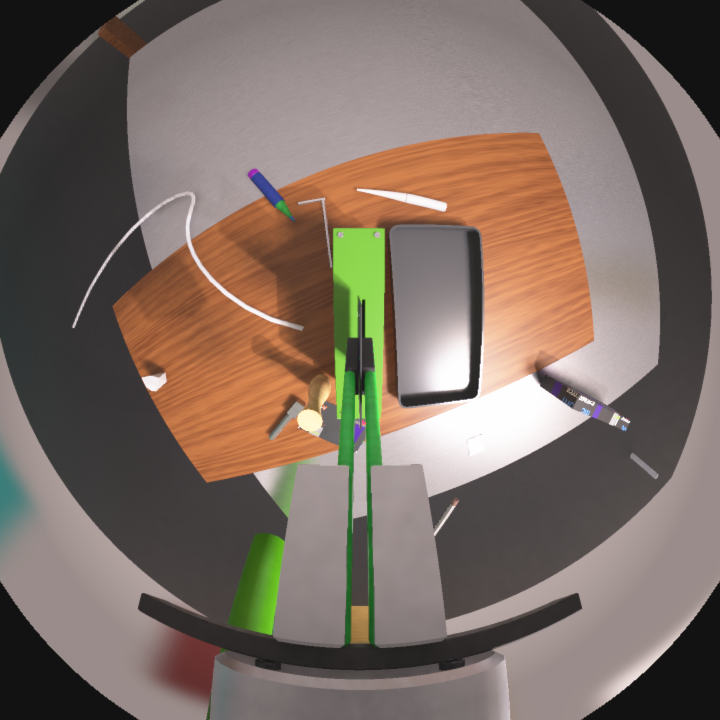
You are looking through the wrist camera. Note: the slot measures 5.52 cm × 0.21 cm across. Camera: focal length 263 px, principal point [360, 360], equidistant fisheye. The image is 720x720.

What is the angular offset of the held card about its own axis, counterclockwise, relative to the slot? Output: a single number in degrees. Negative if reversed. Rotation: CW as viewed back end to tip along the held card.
0
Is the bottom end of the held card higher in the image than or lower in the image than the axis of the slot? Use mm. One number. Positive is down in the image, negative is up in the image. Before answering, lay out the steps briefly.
Tip at [358, 333], slot at [363, 335]
Gap along the axis ≈ 8.6 mm
Pushed straight in, it lands at [358, 330]
Its miss has a component of 5.1 px up in the image
Scale that way ≈ 1.3 px/mm
Offset = 5.1 / 1.3 = 3.9 mm
=> -3.9
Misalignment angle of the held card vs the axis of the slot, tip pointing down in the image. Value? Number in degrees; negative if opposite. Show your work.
Tip at [358, 333]
50 mm back along its center line: [359, 350]
If it were straight, that would be at [359, 351]
The difference has a component of 0.5 px up in the image
At about 1.8 px/mm, that's 0.5 / 1.8 = 0.3 mm
Its back end leans asin(0.3 / 50) = 0° that way
=> 0
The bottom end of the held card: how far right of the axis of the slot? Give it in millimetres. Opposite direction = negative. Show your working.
Tip at [358, 333], slot at [363, 335]
Gap along the axis ≈ 8.6 mm
Pushed straight in, it lands at [358, 330]
Its miss has a component of 5.4 px left
Scale that way ≈ 1.32 px/mm
Offset = 5.4 / 1.32 = 4.1 mm
=> -4.1
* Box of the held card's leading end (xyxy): [357, 297, 358, 366]
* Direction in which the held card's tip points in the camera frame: [-0.02, -0.29, 0.96]
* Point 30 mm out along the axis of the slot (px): [364, 345]
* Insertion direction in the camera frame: [-0.02, -0.29, 0.96]
